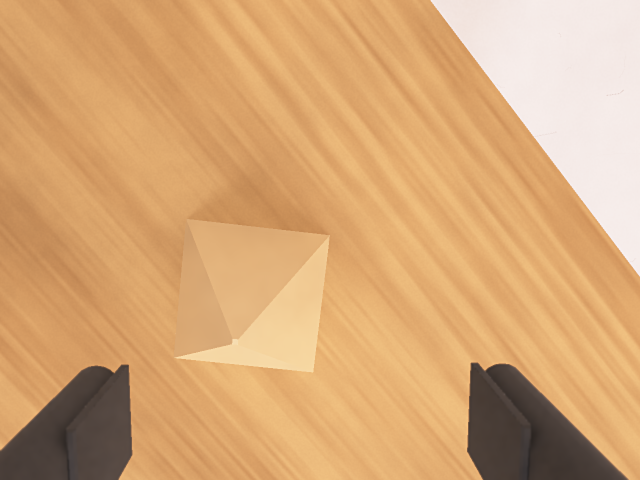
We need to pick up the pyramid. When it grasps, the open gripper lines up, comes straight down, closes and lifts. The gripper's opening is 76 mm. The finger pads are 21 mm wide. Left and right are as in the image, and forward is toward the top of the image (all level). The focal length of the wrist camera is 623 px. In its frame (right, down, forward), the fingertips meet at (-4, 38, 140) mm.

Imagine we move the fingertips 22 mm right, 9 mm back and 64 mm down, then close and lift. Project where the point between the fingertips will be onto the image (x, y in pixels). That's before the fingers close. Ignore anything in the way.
(368, 355)

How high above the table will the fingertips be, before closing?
34 mm

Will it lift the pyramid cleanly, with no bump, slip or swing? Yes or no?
No
